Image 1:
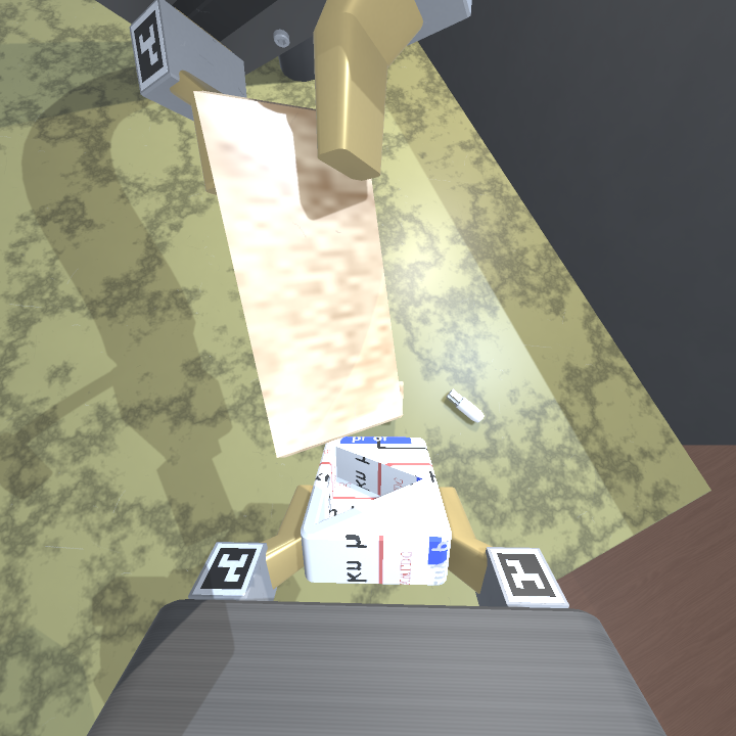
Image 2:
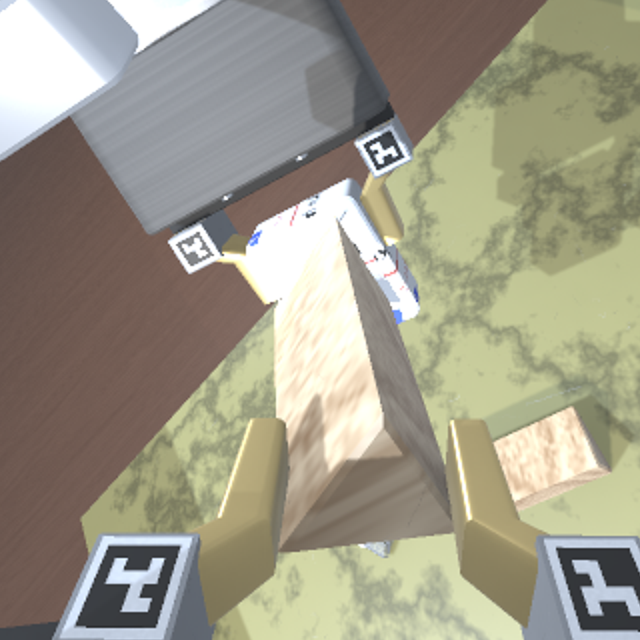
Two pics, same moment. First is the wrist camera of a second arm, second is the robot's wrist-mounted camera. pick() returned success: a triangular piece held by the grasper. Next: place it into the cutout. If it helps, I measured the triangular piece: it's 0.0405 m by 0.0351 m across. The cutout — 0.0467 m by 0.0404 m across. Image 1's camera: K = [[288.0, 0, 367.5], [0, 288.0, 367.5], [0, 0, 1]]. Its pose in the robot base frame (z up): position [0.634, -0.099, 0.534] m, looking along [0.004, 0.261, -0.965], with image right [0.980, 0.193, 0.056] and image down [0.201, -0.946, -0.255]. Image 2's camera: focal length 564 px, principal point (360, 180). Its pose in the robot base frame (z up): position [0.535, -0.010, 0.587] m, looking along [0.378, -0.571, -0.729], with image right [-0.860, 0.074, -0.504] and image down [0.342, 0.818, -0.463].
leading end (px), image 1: (333, 426)
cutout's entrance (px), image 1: (359, 476)
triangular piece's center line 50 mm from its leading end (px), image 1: (305, 271)
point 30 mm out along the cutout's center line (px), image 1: (358, 413)
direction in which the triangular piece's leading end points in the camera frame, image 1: [0.15, 0.97, 0.19]
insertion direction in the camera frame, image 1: [0.01, 0.95, 0.32]
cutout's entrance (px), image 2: (346, 273)
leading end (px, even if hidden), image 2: (333, 275)
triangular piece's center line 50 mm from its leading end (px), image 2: (353, 376)
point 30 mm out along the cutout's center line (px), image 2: (340, 315)
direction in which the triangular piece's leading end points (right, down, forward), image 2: [-0.14, -0.38, 0.92]
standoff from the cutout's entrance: 33.6 mm
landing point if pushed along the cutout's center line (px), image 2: (341, 233)
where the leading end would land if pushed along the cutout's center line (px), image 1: (337, 506)
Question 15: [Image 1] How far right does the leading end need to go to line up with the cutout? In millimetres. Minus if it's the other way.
9.1
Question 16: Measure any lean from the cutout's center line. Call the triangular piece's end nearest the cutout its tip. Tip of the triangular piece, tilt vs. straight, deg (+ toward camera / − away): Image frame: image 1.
8°
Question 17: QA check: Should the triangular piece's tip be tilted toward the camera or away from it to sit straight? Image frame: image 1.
The tip should be tilted 8° away from the camera.
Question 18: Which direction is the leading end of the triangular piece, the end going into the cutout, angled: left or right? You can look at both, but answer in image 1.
right
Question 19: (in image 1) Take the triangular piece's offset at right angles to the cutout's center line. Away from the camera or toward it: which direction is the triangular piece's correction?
Away from the camera.
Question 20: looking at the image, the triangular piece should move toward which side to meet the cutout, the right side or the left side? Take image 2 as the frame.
the right side
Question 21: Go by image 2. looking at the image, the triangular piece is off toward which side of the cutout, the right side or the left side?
the left side
